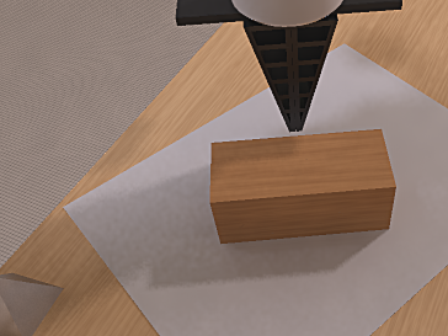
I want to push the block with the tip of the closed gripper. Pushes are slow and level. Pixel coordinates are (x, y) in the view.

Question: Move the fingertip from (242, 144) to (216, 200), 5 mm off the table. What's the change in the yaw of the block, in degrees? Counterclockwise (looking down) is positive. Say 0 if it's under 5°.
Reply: 22

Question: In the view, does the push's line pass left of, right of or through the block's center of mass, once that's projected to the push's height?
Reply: Left of it

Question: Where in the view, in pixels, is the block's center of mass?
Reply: (301, 186)
